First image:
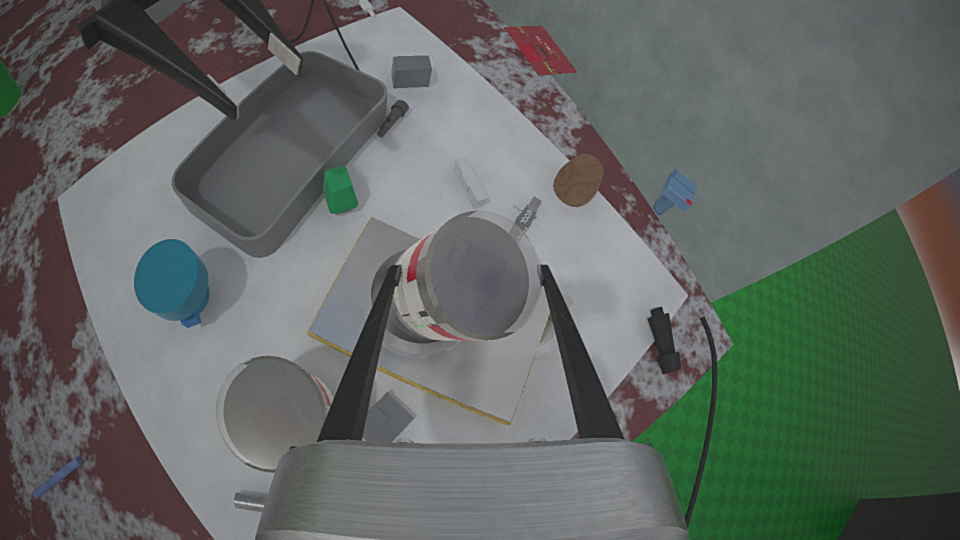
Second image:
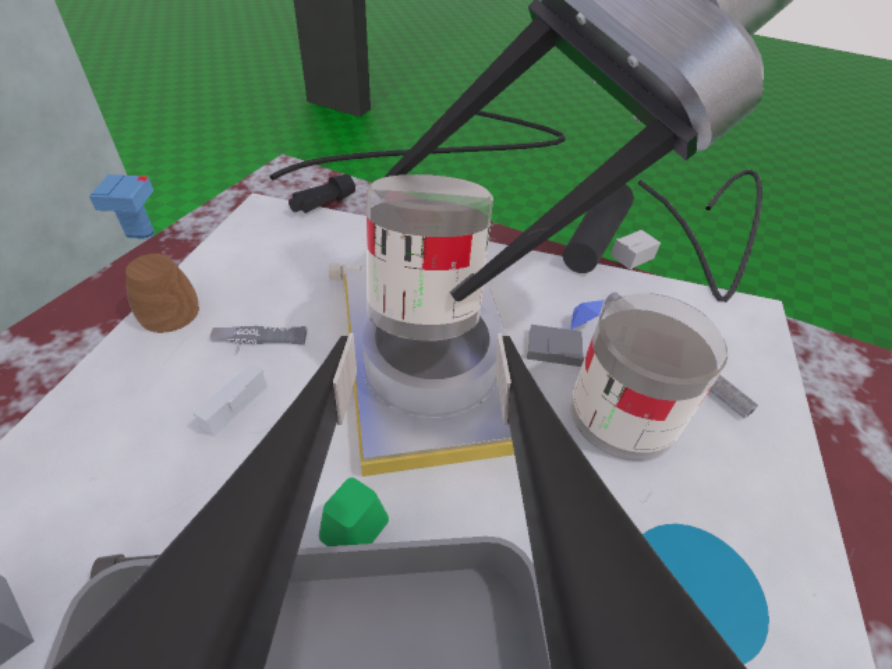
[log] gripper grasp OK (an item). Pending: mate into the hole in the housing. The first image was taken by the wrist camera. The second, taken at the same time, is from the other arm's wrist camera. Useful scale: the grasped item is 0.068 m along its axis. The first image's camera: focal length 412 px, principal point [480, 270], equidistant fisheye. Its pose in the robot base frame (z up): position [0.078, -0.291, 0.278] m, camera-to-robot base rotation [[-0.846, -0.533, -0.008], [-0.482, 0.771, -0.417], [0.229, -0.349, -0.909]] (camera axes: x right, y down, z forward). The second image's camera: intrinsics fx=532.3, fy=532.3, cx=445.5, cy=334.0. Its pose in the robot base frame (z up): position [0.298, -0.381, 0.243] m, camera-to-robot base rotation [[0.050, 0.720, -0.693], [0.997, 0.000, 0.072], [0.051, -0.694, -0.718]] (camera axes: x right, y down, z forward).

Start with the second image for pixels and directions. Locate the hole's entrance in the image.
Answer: [432, 334]
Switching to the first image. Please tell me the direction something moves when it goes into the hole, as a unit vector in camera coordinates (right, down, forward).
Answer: [-0.23, 0.35, 0.91]
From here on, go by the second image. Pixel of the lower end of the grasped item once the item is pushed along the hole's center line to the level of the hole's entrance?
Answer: [423, 325]
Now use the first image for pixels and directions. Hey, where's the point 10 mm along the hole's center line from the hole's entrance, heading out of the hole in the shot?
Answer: [422, 288]
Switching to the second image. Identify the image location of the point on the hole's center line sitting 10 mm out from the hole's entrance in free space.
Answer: [433, 321]
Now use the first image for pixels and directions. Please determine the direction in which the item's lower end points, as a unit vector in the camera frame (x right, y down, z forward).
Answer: [-0.44, 0.15, 0.88]
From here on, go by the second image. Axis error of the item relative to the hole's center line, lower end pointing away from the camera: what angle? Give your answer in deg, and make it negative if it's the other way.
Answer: -16.6
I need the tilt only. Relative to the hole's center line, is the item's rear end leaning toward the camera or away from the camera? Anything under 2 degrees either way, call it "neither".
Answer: away
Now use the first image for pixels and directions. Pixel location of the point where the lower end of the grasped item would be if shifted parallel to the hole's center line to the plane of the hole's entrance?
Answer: [435, 293]
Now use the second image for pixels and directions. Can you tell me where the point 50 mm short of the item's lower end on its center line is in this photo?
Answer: [428, 224]
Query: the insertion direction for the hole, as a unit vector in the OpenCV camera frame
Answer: [-0.05, 0.69, 0.72]
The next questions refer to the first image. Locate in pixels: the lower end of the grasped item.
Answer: [437, 289]
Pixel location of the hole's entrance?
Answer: [421, 293]
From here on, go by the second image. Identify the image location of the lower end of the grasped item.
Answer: [423, 314]
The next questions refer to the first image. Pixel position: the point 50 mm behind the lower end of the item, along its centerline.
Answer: [472, 278]
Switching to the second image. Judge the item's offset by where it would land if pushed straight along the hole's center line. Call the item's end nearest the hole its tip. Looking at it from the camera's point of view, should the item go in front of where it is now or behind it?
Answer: front
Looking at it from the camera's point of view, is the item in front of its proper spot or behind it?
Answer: behind
